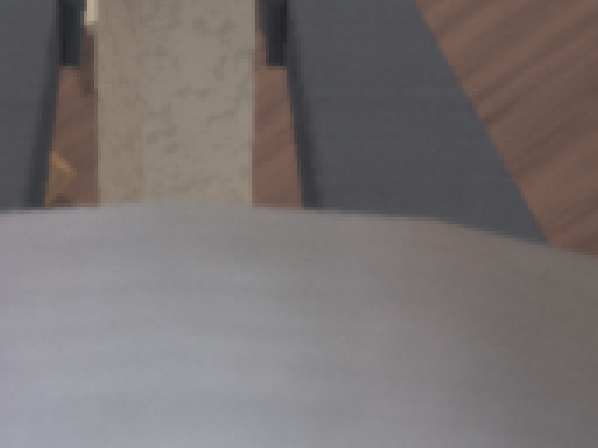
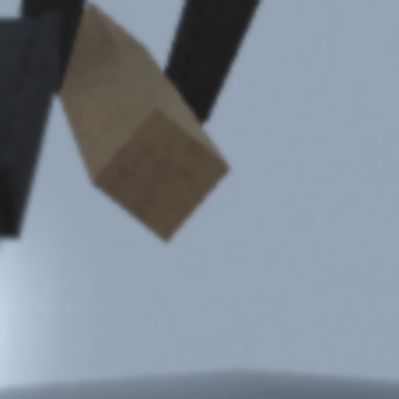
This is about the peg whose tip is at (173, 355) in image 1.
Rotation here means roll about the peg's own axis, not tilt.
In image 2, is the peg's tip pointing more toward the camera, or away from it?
toward
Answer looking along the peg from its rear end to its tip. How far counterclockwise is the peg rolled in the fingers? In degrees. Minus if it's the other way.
25
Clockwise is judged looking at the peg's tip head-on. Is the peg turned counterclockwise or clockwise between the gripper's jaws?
clockwise
